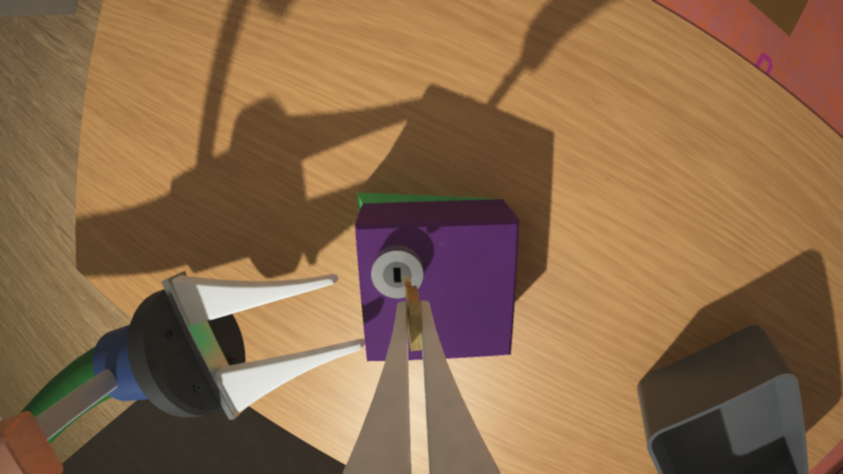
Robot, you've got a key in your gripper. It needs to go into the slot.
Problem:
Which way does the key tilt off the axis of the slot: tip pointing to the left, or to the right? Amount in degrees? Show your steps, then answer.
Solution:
Tip at x=406, y=278
30 mm back along its center line: x=412, y=311
If it were straight, that would be at x=406, y=311
The difference has a component of 5.5 px to the right
At about 2.7 px/mm, that's 5.5 / 2.7 = 2.0 mm
Its back end leans asin(2.0 / 30) = 4° that way, so its tip points to the left
So: 4° left
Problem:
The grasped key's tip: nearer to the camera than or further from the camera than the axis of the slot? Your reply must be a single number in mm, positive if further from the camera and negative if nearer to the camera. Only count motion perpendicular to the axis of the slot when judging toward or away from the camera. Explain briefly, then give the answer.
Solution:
Tip at x=406, y=278, slot at x=397, y=275
Gap along the axis ≈ 6.6 mm
Pushed straight in, it lands at x=406, y=272
Its miss has a component of 2.7 px nearer to the camera
Scale that way ≈ 2.06 px/mm
Offset = 2.7 / 2.06 = 1.3 mm
So: -1.3
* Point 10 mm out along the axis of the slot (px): x=396, y=284
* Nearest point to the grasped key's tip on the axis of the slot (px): x=396, y=281
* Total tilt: 4°
